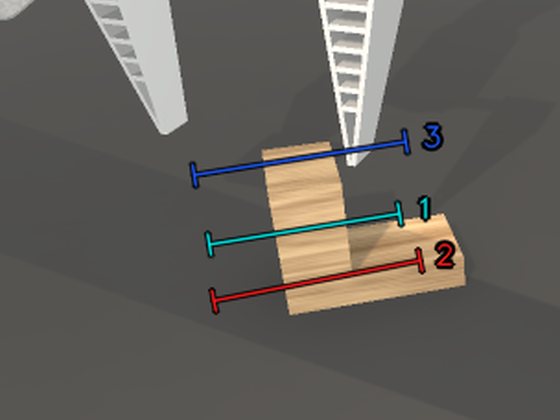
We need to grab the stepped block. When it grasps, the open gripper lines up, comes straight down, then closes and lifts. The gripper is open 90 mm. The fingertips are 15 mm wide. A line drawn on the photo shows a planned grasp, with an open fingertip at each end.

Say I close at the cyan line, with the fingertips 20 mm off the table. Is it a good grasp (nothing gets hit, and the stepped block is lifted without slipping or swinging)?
Yes
